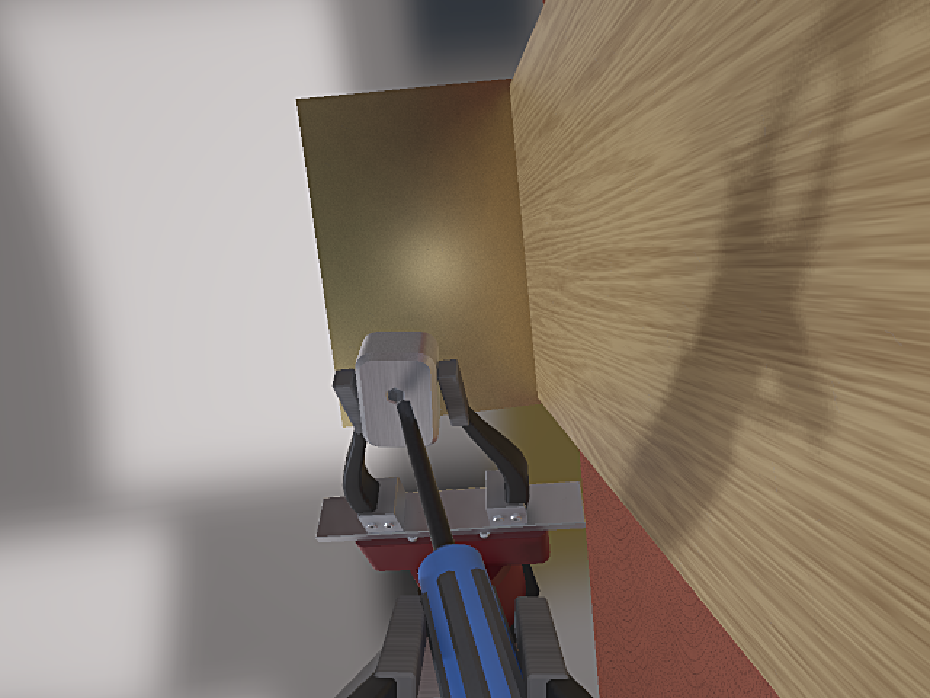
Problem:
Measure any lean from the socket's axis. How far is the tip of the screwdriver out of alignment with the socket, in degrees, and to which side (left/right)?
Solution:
14.7 degrees, left

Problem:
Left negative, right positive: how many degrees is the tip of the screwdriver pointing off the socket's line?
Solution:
-14.7°

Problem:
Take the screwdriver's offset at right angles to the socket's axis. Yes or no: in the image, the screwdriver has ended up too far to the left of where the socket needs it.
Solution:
No

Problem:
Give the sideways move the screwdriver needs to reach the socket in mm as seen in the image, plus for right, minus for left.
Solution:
-3.3 mm

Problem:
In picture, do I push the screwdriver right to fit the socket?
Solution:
No

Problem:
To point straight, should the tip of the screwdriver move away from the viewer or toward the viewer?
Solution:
toward

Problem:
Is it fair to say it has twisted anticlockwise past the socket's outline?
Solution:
Yes

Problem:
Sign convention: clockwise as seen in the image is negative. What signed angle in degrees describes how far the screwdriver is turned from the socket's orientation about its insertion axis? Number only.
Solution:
13.8
